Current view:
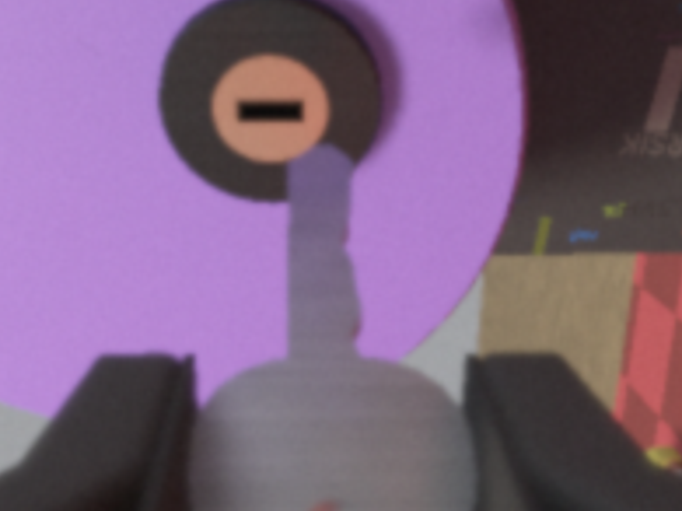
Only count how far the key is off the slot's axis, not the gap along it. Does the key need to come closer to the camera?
No.
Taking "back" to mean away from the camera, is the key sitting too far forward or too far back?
too far forward
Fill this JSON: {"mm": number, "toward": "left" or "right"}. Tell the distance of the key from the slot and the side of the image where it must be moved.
{"mm": 6, "toward": "left"}
